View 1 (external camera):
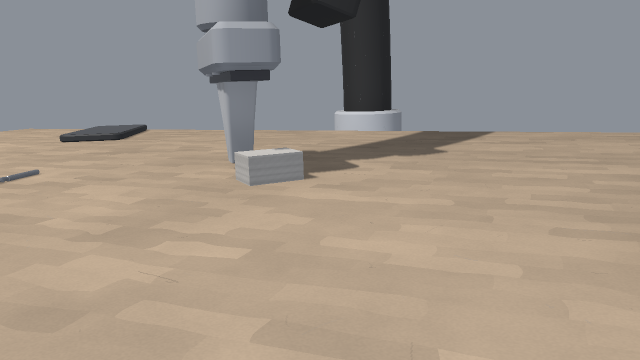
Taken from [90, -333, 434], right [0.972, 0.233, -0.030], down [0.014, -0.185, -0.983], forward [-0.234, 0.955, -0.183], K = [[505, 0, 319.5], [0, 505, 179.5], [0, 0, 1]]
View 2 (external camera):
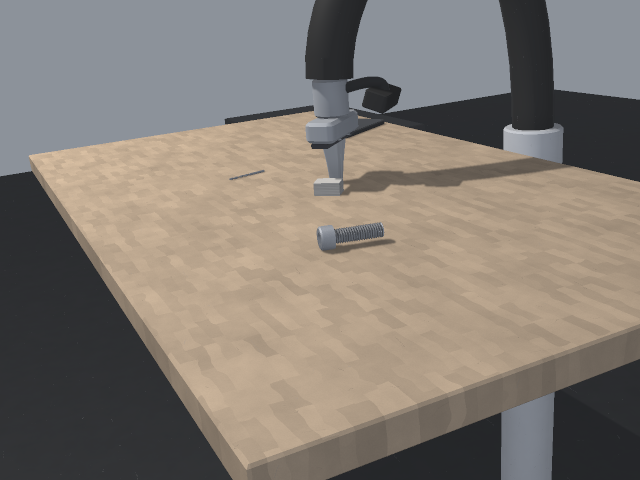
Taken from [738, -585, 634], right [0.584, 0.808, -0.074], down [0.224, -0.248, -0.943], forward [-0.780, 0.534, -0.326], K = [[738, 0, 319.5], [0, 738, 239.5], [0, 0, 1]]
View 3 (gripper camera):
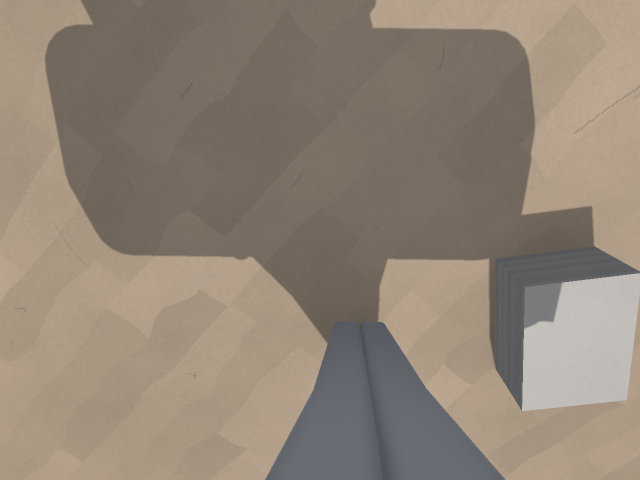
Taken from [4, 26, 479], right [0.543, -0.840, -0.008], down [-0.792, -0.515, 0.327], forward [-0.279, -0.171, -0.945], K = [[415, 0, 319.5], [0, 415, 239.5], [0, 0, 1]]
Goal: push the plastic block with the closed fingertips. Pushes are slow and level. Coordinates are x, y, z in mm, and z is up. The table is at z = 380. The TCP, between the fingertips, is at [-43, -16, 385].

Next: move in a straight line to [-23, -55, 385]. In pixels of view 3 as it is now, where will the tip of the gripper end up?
[522, 360]

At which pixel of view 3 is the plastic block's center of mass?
[558, 327]

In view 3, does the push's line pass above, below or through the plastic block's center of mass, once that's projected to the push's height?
Below it

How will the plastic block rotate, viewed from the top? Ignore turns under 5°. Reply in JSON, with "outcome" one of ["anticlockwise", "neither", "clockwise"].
{"outcome": "anticlockwise"}
